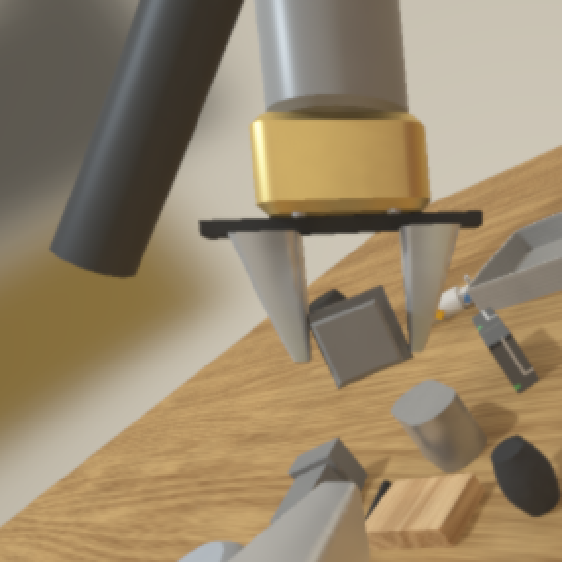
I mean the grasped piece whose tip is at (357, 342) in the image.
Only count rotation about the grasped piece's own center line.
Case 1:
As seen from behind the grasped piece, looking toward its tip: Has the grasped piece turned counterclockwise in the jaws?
no
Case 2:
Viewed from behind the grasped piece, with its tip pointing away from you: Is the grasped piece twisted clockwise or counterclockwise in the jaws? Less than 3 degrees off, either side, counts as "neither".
clockwise
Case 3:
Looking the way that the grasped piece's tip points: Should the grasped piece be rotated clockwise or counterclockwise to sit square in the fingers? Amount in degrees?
counterclockwise, 18 degrees
